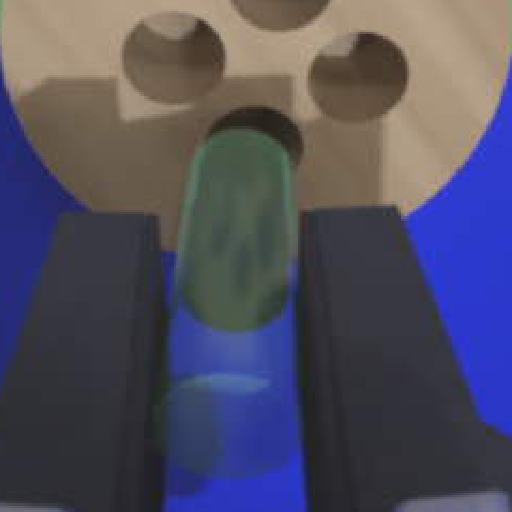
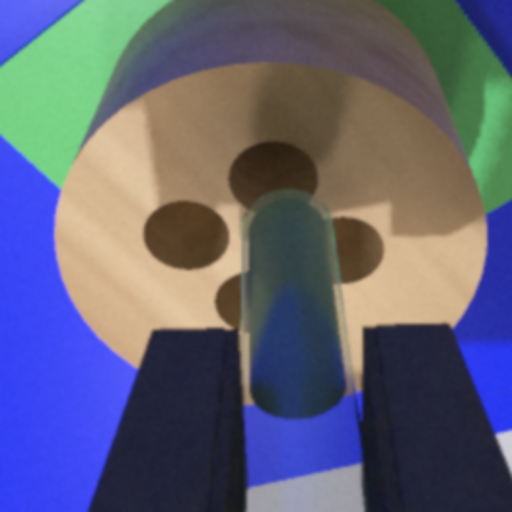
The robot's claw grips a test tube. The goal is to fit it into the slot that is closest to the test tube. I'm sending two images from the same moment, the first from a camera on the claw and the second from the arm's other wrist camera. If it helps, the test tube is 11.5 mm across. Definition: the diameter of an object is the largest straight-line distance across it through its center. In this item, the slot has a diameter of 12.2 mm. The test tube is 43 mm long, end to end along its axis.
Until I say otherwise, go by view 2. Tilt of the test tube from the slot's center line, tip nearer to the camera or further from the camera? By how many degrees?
4 degrees nearer
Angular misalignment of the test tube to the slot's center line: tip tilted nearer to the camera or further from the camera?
Nearer
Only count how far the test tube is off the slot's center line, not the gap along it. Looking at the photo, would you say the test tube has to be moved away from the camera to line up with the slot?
No
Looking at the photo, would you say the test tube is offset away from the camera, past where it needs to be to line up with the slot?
Yes
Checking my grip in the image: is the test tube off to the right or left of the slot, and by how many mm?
Right, 2 mm
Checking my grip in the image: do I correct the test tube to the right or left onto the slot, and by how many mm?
Left, 2 mm
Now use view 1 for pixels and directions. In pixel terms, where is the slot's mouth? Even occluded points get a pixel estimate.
[253, 149]
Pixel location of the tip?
[240, 169]
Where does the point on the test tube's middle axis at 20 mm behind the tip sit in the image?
[236, 265]
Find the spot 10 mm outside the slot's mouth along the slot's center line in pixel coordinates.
[257, 194]
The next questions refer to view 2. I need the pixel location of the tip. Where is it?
[286, 221]
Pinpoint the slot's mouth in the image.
[273, 179]
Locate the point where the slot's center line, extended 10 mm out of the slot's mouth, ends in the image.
[272, 226]
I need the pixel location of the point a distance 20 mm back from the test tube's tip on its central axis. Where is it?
[295, 351]
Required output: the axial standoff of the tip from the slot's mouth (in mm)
7
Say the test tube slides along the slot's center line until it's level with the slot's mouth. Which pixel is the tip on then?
[286, 188]
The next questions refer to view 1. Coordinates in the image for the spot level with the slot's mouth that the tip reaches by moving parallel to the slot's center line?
[239, 139]
